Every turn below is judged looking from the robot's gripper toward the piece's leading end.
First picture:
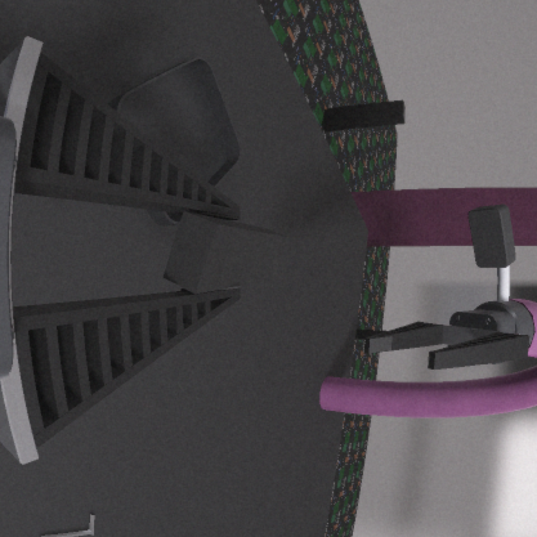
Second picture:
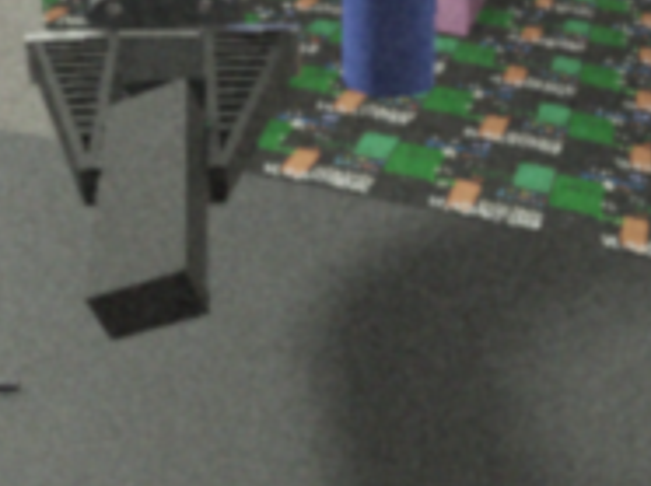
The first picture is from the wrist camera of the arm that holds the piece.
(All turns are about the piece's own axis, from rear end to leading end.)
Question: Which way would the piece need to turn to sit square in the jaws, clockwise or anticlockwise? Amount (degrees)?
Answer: 21° anticlockwise
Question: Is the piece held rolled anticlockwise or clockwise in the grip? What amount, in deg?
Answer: 21° clockwise
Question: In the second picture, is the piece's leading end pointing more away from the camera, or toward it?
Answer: toward
